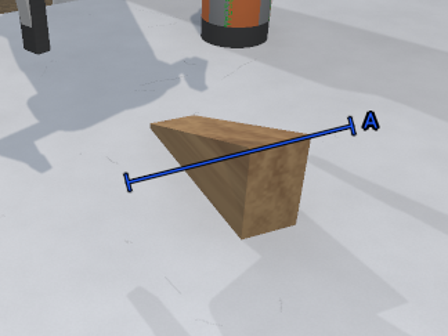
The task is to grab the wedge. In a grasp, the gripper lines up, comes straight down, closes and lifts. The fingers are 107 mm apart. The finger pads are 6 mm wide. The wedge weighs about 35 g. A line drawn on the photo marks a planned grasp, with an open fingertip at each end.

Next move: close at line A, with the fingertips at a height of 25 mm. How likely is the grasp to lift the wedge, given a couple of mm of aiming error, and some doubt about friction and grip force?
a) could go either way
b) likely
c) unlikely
b
